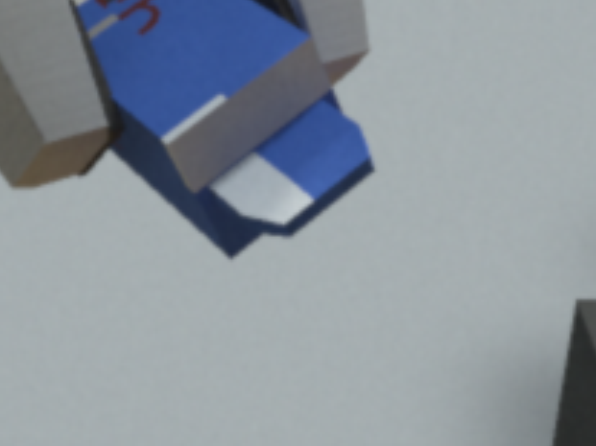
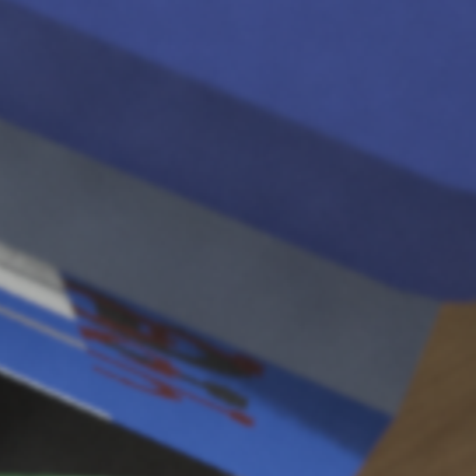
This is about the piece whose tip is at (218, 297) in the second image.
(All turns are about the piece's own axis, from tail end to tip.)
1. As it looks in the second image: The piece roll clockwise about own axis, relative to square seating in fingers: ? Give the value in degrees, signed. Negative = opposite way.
24

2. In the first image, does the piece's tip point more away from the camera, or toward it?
toward
